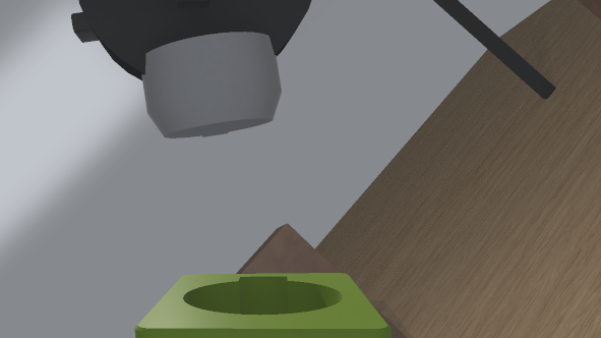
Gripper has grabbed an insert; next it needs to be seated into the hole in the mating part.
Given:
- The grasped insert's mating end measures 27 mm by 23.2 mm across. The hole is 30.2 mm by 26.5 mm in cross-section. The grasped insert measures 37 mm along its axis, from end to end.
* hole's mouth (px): (261, 294)
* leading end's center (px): (218, 128)
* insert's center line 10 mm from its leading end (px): (209, 71)
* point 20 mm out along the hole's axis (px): (257, 175)
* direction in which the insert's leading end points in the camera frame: [0.15, 0.99, -0.02]
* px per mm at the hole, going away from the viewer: 1.3
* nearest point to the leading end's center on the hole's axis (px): (256, 126)
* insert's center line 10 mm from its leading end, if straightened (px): (216, 70)
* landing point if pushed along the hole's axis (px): (223, 294)
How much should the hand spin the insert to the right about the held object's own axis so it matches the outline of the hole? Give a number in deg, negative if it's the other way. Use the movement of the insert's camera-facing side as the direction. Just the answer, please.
-8.6
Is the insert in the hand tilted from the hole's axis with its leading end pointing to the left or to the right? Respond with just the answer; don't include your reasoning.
right
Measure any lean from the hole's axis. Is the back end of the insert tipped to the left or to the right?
left
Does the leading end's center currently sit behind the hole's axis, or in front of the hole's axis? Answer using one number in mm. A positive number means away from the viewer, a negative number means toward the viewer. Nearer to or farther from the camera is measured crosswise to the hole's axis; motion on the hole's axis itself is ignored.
1
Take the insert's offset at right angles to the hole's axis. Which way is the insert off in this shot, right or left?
It's off to the left.
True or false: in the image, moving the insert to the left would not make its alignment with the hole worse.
False
